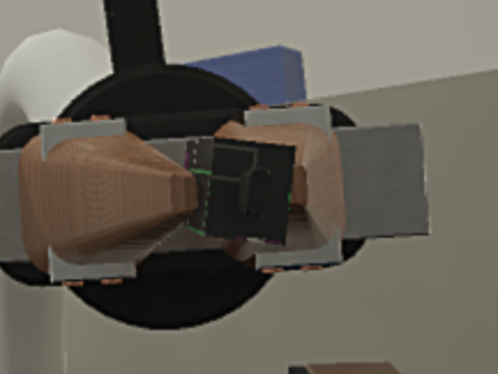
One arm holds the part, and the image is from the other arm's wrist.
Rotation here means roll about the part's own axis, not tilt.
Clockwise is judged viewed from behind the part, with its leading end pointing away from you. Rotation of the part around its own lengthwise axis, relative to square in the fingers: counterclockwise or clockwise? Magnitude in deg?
Counterclockwise, 11°
